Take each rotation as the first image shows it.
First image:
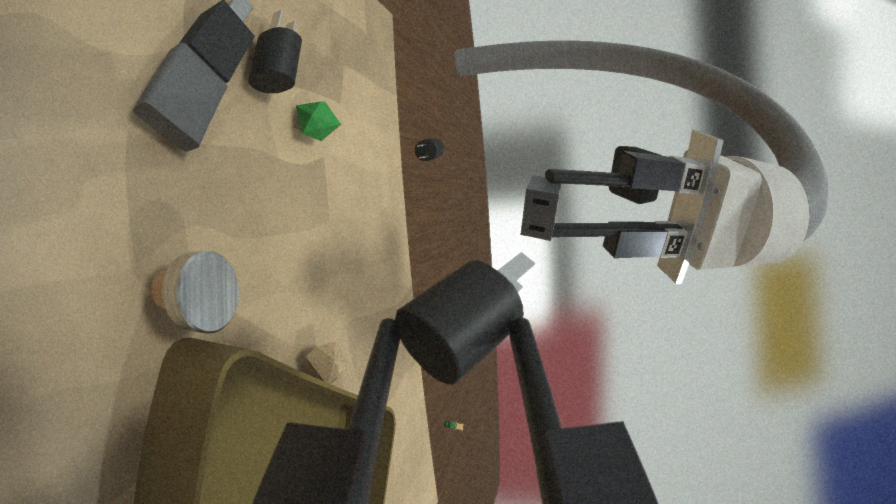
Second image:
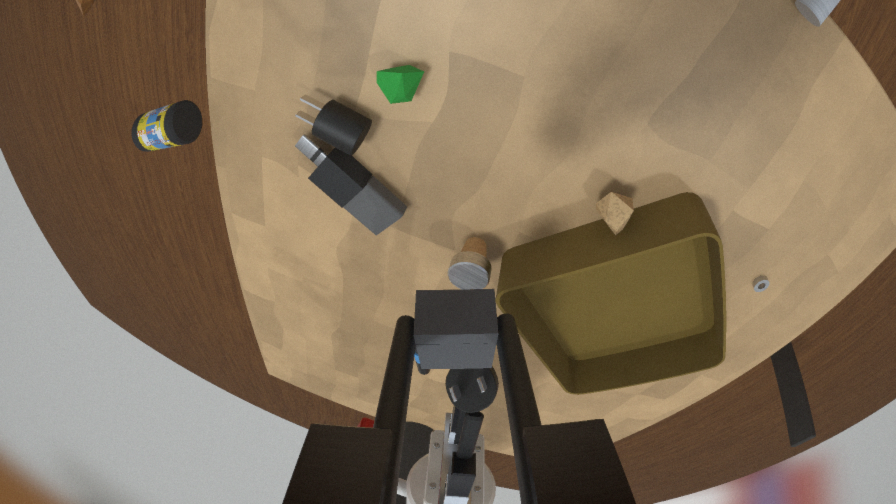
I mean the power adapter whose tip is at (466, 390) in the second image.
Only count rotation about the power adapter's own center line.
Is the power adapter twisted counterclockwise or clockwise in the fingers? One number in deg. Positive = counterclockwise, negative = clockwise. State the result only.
-15
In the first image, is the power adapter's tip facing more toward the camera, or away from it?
away
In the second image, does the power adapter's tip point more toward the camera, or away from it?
toward
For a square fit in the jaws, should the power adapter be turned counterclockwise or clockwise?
counterclockwise
